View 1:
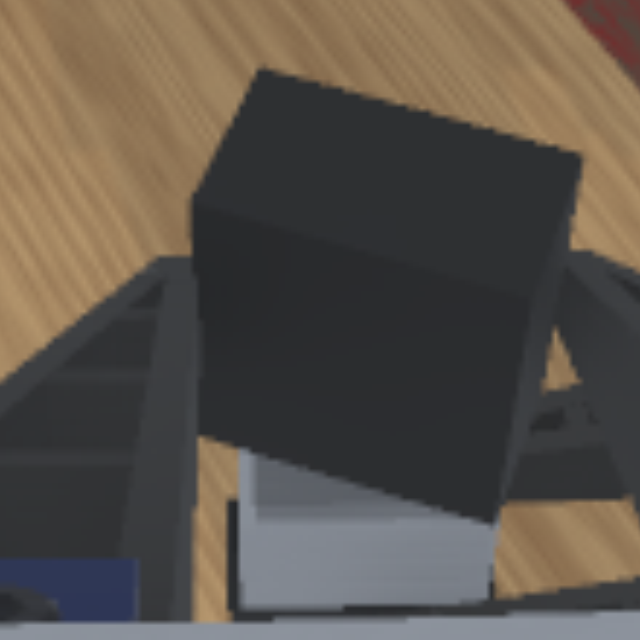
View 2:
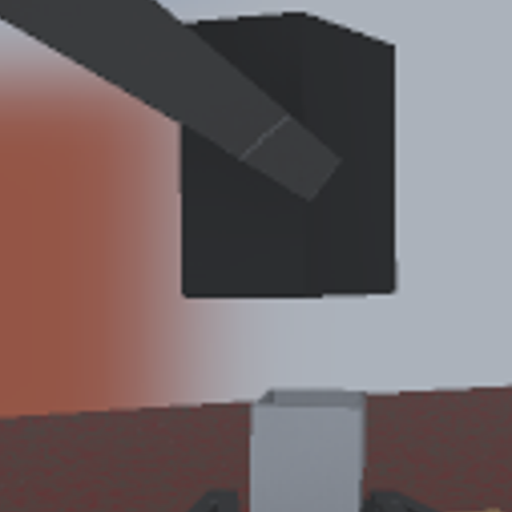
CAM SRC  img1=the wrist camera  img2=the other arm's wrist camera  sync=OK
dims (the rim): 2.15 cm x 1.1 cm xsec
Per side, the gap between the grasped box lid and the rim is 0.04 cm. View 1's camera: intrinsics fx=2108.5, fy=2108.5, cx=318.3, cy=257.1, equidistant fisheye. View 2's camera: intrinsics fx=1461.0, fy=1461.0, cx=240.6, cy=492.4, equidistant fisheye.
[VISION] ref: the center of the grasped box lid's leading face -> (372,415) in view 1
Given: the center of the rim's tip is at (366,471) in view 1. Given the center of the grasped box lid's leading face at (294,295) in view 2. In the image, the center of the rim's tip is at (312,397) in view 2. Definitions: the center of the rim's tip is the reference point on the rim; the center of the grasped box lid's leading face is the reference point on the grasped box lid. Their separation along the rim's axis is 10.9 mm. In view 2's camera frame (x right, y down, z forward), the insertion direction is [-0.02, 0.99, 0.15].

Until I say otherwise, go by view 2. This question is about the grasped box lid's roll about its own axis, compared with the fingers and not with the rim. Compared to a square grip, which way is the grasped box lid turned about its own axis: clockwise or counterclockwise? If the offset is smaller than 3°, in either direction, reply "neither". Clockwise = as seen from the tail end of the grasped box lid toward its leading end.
clockwise
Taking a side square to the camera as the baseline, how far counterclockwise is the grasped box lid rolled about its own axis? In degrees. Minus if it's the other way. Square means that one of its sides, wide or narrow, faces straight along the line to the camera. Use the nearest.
-25.4
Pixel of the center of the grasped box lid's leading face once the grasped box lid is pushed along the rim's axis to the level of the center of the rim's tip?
(292,396)
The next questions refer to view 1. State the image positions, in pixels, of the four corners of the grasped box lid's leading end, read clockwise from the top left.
(258,309), (542,391), (494,528), (197,438)
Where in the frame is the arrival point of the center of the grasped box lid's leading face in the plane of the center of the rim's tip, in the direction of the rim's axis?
(366,493)
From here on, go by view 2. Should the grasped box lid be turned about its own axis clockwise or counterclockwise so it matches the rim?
counterclockwise
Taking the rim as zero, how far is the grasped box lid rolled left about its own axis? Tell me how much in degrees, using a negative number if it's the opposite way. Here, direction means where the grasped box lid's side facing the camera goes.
21.5
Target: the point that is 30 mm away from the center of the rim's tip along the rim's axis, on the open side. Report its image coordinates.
(317,117)
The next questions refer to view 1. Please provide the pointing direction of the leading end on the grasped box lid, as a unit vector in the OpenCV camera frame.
[-0.02, 0.64, 0.77]
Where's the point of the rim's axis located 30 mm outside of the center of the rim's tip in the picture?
(383,234)
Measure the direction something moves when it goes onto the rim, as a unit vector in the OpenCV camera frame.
[-0.02, 0.66, 0.75]
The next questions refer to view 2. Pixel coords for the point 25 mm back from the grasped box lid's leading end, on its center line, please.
(292,63)
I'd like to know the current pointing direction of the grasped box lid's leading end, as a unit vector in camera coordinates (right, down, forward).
[0.01, 0.99, 0.15]
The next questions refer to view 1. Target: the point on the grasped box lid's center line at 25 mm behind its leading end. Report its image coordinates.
(388,208)
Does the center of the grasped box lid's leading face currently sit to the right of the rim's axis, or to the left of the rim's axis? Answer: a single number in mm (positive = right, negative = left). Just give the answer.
0.1
